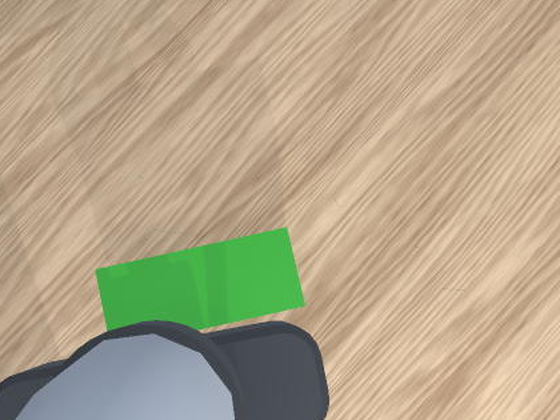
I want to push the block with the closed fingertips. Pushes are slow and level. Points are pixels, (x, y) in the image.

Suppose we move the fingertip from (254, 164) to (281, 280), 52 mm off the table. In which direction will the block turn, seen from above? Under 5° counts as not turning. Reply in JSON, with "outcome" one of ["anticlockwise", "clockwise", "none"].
{"outcome": "clockwise"}
